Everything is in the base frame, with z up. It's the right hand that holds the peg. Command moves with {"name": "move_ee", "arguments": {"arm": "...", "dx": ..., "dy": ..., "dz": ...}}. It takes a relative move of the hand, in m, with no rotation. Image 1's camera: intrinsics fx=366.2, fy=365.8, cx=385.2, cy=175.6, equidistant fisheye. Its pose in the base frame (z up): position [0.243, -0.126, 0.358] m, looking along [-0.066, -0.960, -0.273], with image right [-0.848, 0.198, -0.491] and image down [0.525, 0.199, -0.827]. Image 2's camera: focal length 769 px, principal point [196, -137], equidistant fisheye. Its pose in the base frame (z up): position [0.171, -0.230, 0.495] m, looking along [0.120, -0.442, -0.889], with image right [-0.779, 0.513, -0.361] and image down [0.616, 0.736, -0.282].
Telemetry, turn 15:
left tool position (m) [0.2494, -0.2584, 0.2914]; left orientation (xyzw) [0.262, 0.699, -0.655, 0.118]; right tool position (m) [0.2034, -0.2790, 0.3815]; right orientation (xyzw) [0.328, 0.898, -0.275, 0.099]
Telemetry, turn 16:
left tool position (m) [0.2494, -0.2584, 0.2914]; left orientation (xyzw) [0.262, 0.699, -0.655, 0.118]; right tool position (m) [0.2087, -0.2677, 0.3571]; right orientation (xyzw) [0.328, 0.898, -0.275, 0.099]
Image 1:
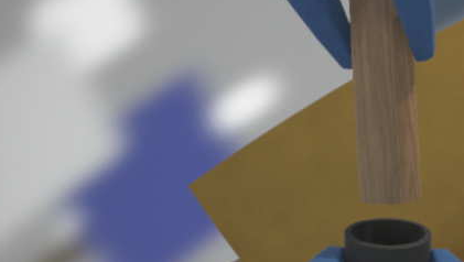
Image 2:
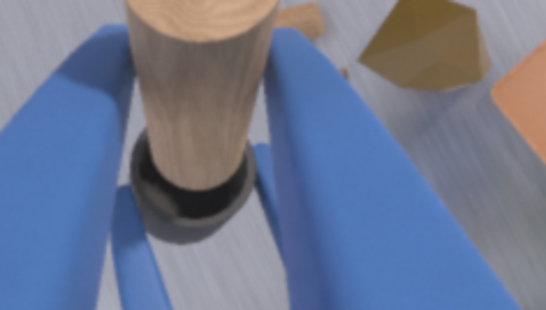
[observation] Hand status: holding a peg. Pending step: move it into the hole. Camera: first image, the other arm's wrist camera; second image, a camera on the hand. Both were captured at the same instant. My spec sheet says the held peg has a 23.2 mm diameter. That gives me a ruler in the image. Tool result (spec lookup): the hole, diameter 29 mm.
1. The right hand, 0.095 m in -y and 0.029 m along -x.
{"name": "move_ee", "arguments": {"arm": "right", "dx": -0.0290, "dy": -0.0950, "dz": 0.0000}}
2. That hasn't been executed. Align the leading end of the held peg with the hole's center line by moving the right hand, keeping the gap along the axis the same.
{"name": "move_ee", "arguments": {"arm": "right", "dx": 0.0011, "dy": 0.0026, "dz": 0.0007}}
